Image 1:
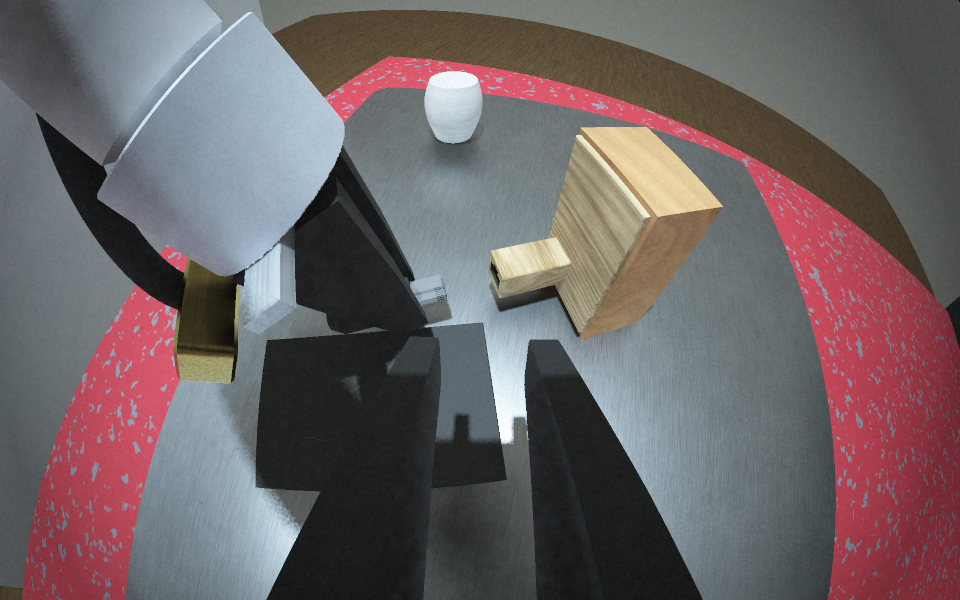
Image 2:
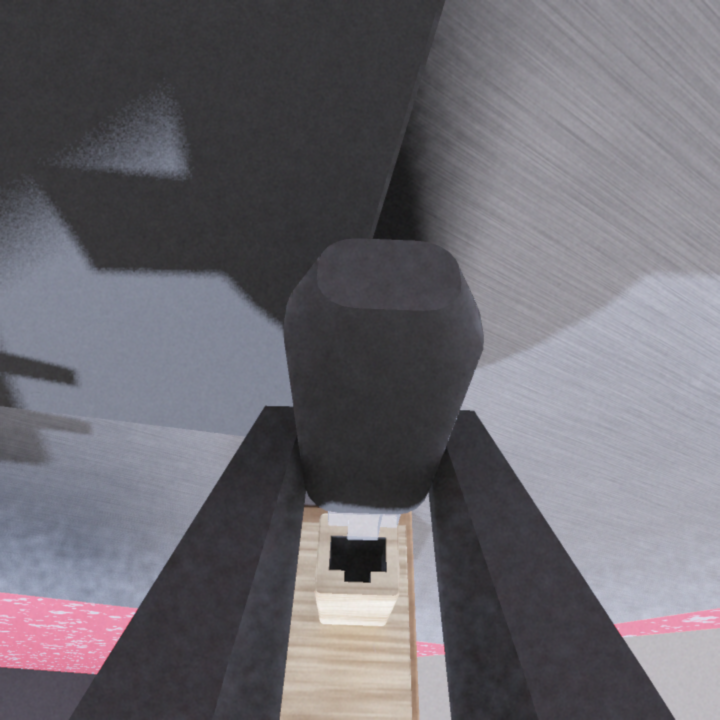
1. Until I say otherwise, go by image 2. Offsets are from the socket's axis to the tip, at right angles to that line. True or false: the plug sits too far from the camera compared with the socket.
True

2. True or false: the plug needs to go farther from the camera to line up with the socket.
False
